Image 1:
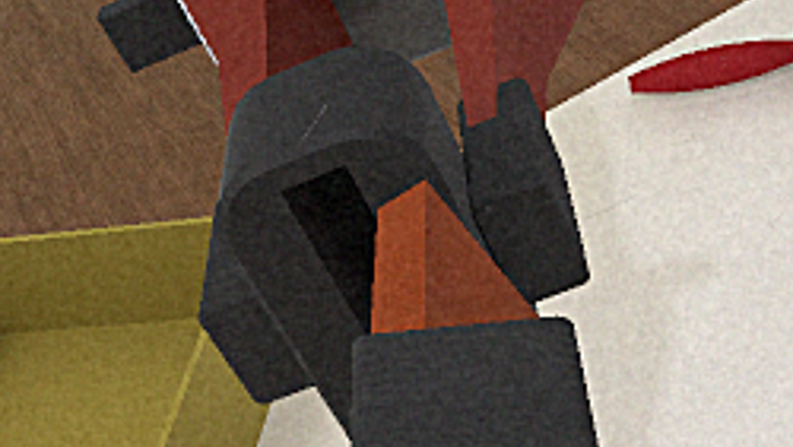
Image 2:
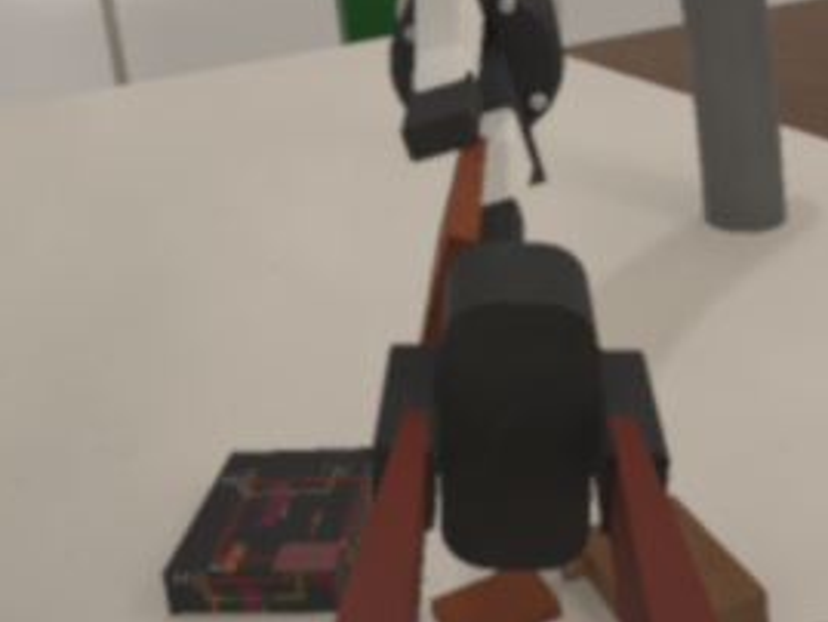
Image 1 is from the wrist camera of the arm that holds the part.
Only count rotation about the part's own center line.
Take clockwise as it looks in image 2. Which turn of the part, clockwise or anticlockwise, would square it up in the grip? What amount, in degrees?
30.7 degrees anticlockwise
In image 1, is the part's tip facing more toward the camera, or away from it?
away
